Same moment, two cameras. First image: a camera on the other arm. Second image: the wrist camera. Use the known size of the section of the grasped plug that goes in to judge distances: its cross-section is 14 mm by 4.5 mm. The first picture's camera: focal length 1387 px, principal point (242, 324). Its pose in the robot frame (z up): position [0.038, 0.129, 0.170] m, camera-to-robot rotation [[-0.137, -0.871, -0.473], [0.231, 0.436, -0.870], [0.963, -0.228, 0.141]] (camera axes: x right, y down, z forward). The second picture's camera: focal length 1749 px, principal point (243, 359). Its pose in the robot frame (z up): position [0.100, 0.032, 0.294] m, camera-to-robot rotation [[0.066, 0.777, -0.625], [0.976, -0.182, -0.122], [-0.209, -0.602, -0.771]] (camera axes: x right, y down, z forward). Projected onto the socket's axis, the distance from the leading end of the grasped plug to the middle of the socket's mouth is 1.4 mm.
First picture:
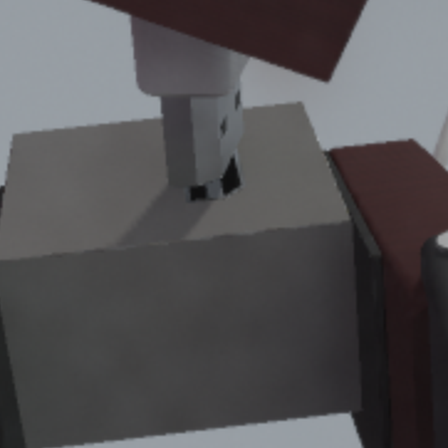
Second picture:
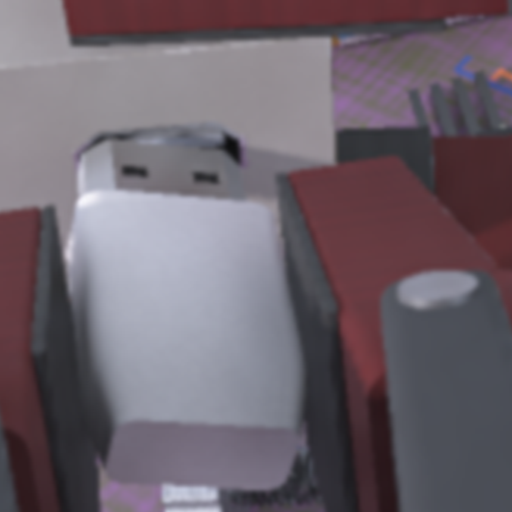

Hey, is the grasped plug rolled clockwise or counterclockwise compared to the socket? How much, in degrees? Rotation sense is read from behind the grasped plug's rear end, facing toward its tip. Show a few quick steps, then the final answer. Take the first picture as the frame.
Across its tip, its midline runs from (186, 154) to (233, 155)
Matched to the socket, that would run from (186, 157) to (233, 152)
So it's rolled about 17° clockwise
Answer: clockwise, 17°
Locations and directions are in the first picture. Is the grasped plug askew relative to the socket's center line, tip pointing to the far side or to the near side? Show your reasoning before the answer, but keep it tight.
If it were straight, the grasped plug would be seen about 69° from end-on
It's seen about 65° from end-on
Its rear end leans 69 - 65 = 4° to the near side, so its tip points to the far side
Answer: far side
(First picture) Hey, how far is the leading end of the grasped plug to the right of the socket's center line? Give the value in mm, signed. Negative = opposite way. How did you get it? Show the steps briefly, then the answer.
Tip at (210, 155), socket at (211, 169)
Gap along the axis ≈ 1.4 mm
Pushed straight in, it lands at (211, 169)
Its miss has a component of 0.3 px left
Scale that way ≈ 10.66 px/mm
Offset = 0.3 / 10.66 = 0.0 mm
Answer: 0.0
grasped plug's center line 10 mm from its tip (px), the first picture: (202, 53)
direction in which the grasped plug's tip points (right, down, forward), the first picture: [0.06, 0.85, 0.53]
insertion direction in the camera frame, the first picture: [0.08, 0.88, 0.46]
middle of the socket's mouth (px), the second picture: (159, 151)
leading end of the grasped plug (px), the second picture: (160, 162)
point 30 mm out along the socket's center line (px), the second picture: (169, 413)
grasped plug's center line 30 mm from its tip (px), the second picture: (197, 419)
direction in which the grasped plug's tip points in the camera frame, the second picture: [-0.12, -0.72, 0.68]
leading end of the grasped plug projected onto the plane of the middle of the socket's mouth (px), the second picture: (160, 151)
